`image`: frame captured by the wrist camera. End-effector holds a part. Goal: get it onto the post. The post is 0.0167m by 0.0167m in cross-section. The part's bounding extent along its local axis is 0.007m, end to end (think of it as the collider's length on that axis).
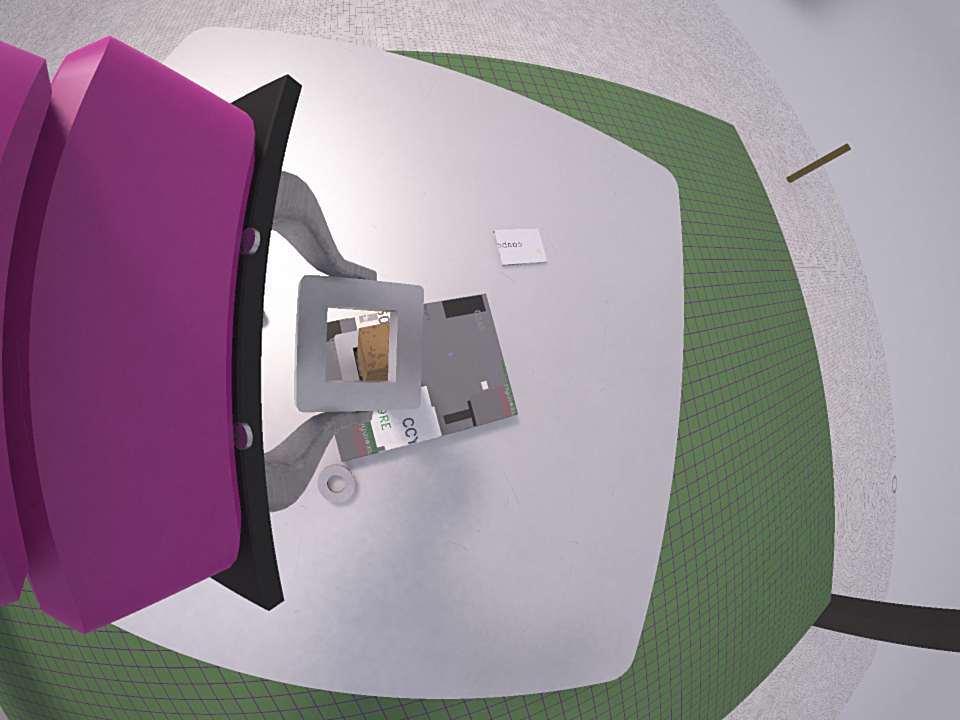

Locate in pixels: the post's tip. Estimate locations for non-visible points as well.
(384, 344)

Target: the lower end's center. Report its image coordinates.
(356, 345)

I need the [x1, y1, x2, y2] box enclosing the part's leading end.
[294, 277, 415, 408]

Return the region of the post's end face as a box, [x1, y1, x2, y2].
[358, 319, 410, 371]

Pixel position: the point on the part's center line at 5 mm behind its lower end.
(360, 345)

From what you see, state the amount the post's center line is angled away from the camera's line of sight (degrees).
13

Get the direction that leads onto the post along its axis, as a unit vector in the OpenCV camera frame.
[-0.34, 0.18, 0.92]

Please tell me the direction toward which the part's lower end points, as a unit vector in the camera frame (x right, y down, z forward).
[-0.57, -0.02, 0.82]

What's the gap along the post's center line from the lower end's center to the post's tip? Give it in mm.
Can't tell exactly from nearly end-on: probably 25 to 41 mm. A side view would help.

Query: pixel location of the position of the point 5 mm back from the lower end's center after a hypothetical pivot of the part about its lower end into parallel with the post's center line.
(356, 341)

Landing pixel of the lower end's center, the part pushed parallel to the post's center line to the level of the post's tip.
(355, 362)

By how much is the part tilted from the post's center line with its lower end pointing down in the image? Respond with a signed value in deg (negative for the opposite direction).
-10

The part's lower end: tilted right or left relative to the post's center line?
Left

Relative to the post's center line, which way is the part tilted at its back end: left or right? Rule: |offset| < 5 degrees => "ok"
Right

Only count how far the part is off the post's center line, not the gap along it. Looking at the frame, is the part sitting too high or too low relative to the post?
Too low

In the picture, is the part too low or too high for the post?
It's too low in the picture.

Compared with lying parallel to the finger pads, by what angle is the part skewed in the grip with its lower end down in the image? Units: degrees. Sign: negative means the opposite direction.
0

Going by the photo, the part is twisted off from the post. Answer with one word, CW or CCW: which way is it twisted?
CW

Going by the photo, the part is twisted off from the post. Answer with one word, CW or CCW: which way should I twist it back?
CCW
